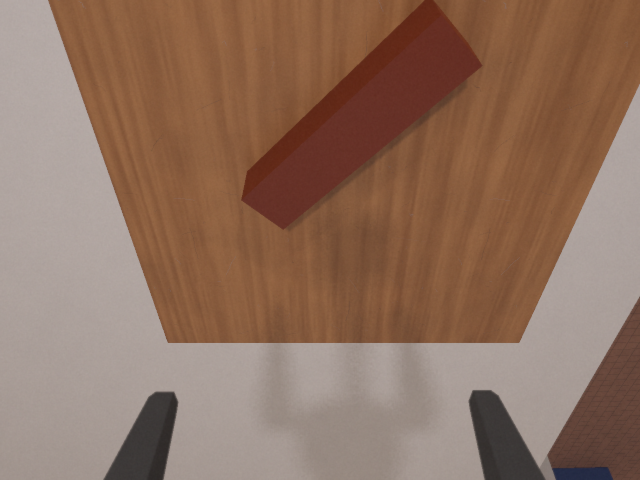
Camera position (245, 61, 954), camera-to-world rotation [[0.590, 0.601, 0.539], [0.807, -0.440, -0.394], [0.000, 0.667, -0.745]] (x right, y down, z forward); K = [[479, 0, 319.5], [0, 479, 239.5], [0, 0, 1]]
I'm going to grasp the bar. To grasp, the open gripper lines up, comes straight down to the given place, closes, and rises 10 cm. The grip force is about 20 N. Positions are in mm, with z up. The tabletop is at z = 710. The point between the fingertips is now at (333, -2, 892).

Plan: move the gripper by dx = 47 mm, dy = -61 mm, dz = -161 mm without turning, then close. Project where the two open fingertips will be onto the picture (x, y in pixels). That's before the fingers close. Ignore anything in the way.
(224, 217) and (346, 217)

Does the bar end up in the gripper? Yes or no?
No

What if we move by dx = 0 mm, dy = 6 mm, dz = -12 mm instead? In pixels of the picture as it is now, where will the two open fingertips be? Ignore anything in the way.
(202, 348) and (480, 347)

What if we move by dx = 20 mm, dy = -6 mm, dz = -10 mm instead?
(220, 401) and (471, 400)
